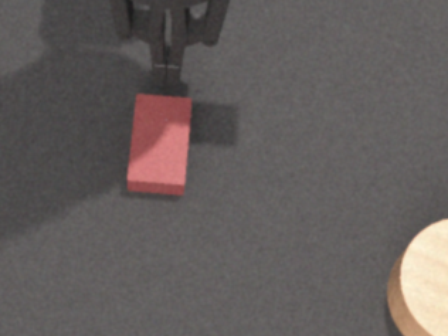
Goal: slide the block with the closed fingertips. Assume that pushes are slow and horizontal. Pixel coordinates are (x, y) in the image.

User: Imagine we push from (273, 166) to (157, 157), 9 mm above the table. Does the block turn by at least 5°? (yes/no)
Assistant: yes
